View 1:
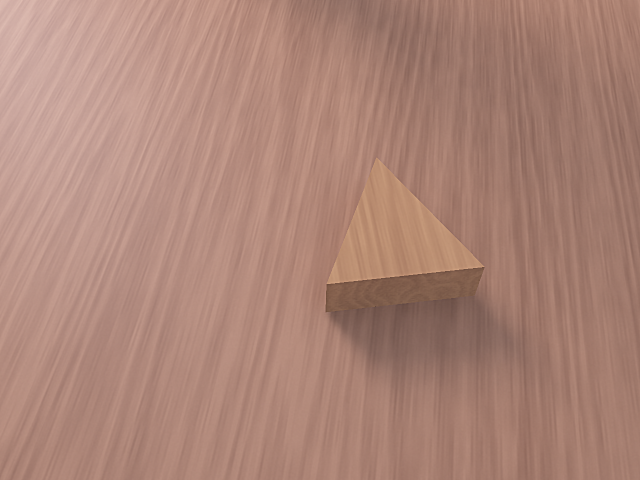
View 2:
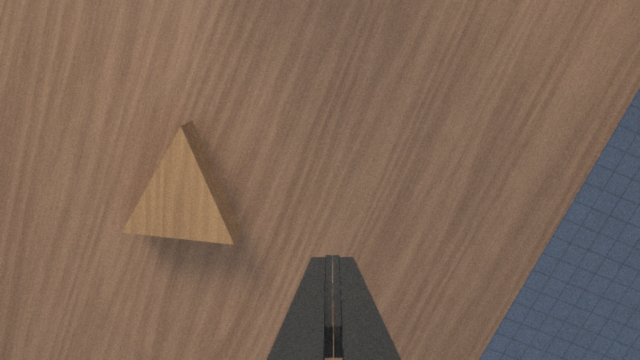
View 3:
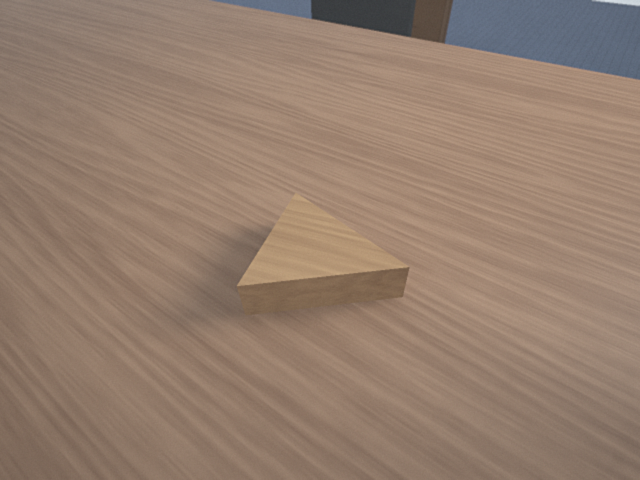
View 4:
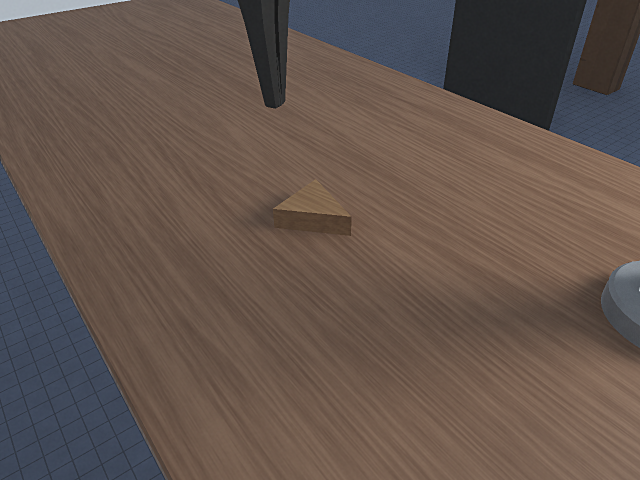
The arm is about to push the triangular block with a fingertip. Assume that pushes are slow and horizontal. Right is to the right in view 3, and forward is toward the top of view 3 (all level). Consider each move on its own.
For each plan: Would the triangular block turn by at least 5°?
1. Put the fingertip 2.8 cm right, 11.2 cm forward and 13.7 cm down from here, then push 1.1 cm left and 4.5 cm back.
Yes.
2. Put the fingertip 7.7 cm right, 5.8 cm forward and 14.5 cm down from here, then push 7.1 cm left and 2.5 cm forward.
No.
